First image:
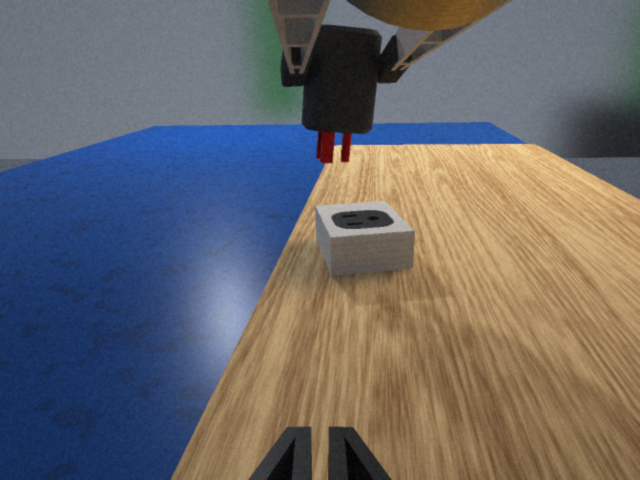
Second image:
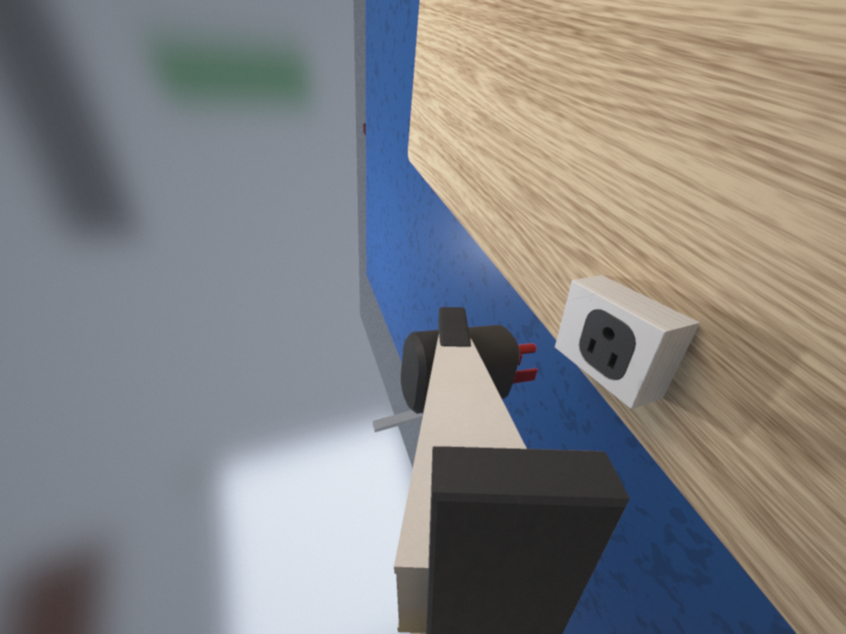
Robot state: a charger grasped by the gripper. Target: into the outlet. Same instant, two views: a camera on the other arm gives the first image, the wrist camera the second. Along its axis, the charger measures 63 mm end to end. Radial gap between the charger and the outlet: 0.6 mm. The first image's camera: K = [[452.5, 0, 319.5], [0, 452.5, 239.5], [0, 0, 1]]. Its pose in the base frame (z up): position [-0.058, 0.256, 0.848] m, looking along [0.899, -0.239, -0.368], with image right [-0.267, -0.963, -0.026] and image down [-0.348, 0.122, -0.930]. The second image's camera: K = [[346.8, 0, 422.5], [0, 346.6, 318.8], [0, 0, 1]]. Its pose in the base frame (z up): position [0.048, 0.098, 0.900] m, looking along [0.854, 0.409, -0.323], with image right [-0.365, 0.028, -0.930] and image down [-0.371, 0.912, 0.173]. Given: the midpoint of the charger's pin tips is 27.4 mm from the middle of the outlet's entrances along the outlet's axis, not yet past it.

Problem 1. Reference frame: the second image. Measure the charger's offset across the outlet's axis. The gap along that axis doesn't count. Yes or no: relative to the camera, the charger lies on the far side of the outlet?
Yes
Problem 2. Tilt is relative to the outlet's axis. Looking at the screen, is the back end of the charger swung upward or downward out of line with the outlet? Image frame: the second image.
upward
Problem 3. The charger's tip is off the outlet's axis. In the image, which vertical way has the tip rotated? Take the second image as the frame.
Down
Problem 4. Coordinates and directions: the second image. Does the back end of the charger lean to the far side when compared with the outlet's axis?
no
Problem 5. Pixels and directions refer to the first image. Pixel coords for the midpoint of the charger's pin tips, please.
(333, 161)
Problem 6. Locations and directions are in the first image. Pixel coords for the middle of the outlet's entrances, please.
(361, 218)
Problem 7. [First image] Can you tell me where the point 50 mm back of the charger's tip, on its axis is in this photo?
(342, 58)
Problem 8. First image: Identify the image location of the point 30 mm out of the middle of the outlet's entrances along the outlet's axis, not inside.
(362, 161)
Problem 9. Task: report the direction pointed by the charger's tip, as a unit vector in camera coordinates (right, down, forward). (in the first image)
[-0.07, 0.94, 0.32]
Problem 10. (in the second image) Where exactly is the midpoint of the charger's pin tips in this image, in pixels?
(531, 358)
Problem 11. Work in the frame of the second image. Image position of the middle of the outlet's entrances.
(604, 344)
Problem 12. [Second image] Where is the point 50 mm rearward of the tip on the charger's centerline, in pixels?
(437, 370)
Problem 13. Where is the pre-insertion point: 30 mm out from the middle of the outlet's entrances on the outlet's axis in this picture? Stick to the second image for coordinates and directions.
(552, 358)
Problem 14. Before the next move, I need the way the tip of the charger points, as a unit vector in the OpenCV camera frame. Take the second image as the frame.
[0.93, -0.07, 0.35]
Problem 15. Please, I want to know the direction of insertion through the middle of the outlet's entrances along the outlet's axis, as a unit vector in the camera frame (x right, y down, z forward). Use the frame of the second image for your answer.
[0.93, -0.17, 0.32]
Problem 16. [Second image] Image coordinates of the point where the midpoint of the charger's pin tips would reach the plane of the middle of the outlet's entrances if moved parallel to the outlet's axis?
(574, 347)
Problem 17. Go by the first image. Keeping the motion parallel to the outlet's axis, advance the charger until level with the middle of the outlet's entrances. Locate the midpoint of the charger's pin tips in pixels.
(334, 211)
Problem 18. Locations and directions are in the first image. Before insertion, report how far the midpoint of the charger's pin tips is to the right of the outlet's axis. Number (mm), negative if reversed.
-14.5
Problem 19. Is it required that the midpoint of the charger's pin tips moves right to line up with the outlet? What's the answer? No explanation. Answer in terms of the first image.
yes
